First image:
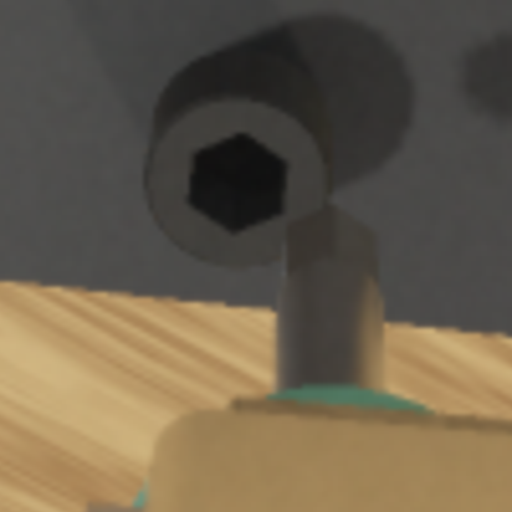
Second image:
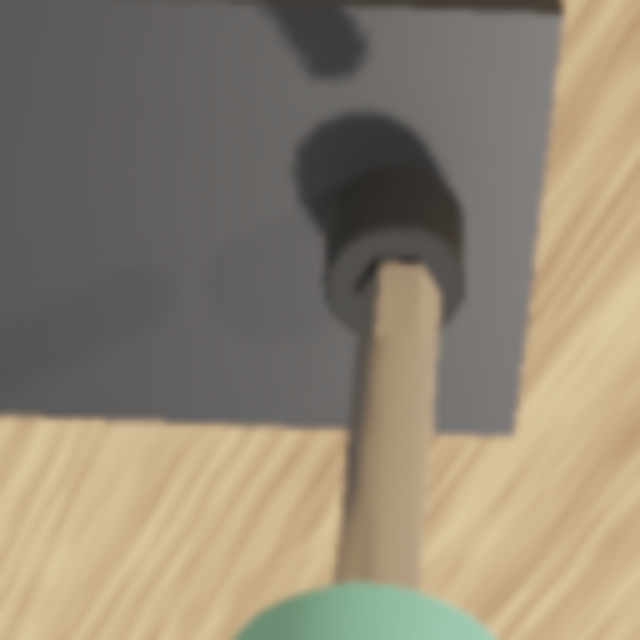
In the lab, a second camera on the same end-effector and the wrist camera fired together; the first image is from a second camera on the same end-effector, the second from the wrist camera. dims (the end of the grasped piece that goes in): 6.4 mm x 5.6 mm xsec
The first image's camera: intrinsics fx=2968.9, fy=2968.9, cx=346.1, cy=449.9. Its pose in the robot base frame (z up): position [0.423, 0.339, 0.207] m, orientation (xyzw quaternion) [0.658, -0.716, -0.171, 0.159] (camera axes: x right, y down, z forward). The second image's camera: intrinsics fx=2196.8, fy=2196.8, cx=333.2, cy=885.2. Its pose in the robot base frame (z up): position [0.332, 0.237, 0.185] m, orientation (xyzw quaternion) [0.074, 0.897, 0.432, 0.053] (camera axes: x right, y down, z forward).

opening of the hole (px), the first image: (237, 183)
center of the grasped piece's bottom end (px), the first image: (329, 249)
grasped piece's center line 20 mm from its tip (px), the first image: (329, 376)
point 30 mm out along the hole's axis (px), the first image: (221, 383)
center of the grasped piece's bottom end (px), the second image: (401, 289)
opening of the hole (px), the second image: (394, 288)
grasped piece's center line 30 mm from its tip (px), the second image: (380, 541)
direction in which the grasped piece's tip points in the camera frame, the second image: [0.07, -0.78, 0.62]
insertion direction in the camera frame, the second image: [0.03, -0.78, 0.62]
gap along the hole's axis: 8 mm
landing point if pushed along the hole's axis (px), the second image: (402, 228)
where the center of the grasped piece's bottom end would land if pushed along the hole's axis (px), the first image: (329, 199)
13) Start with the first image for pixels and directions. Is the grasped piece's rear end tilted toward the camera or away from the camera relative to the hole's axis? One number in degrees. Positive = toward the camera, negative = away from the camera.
2
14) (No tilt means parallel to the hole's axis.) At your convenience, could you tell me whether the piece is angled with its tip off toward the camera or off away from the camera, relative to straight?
Away
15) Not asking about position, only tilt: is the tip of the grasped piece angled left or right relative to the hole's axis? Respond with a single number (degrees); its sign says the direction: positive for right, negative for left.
0
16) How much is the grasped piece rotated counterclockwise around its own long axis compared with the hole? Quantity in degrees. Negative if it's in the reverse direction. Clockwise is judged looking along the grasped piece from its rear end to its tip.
1
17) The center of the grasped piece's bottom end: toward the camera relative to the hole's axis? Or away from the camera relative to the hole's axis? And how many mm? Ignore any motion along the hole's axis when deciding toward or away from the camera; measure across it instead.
away, 1 mm
